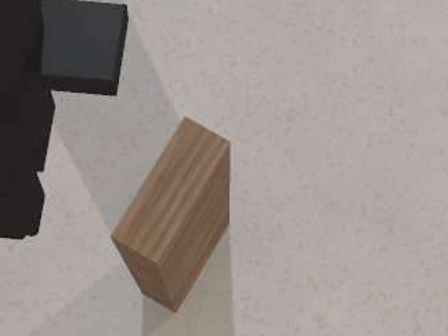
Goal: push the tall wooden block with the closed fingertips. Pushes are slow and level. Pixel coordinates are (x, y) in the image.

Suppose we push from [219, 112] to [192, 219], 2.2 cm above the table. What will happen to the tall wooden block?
It slides along with almost no turn.

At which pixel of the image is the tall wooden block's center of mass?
[179, 229]

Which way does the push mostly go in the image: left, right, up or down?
down
